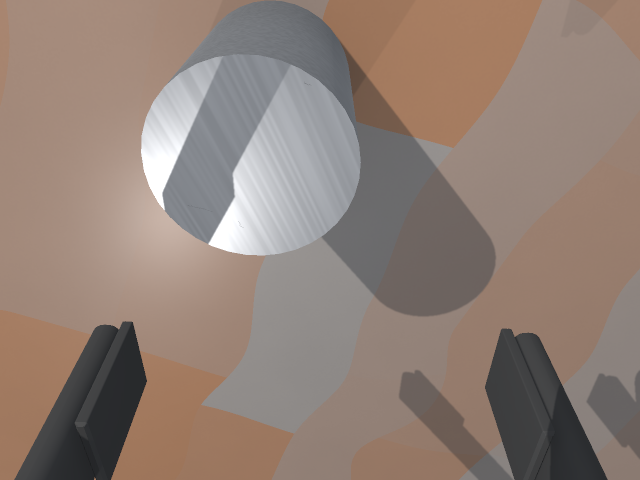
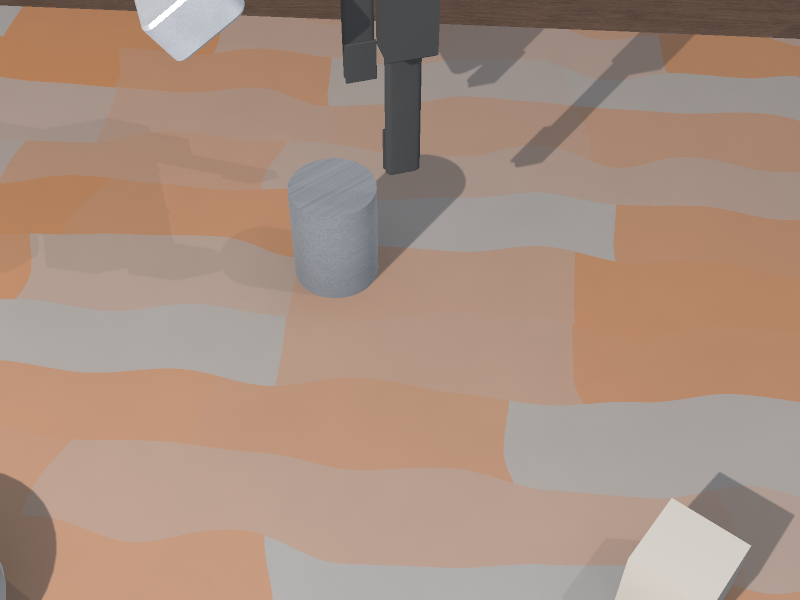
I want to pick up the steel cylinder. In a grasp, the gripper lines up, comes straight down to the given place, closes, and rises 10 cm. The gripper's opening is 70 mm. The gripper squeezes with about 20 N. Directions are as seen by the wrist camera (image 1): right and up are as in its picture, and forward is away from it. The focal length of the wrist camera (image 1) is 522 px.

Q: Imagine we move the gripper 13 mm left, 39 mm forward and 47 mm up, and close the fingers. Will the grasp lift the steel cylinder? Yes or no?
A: Yes

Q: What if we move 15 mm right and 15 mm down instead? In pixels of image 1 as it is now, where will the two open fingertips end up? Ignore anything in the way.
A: (216, 425) and (567, 432)

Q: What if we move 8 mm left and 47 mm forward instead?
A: (168, 316) and (409, 321)

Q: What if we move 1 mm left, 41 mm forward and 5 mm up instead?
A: (186, 300) and (438, 305)

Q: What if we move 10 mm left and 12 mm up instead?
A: (91, 290) and (442, 297)

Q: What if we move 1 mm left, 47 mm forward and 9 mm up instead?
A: (192, 284) and (434, 289)

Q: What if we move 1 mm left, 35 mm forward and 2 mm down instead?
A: (182, 330) and (445, 335)
